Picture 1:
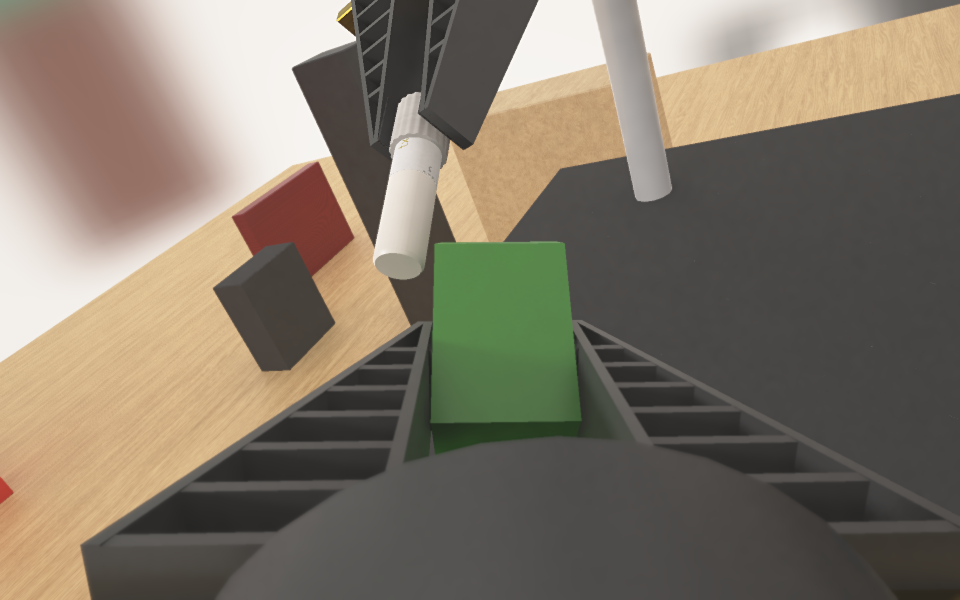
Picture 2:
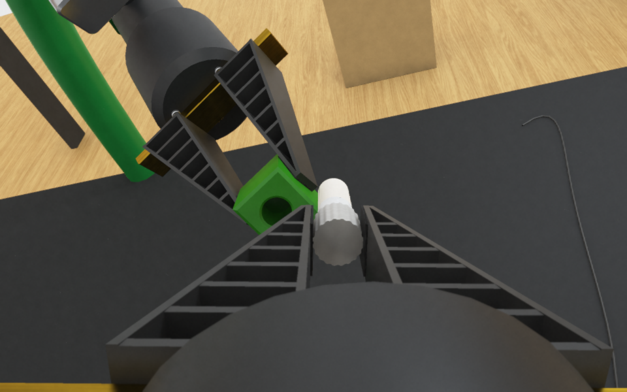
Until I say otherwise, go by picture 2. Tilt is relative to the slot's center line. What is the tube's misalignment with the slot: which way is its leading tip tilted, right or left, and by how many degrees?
Right, 5 degrees
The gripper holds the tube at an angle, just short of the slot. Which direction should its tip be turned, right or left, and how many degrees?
Left, 5 degrees
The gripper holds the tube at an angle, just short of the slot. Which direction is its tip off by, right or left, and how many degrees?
Right, 5 degrees
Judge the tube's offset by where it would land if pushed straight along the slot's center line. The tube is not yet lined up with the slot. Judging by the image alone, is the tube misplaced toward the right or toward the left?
Toward the right
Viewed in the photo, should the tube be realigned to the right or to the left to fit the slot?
Left
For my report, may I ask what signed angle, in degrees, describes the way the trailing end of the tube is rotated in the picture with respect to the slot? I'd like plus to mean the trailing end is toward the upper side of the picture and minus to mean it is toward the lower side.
-4°
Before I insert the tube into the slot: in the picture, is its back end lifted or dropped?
Dropped
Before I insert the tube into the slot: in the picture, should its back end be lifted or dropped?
Lifted
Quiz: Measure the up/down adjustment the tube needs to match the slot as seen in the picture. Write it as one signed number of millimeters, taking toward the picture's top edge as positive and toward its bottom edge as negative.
-10.2 mm
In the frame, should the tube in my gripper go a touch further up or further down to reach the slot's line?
down
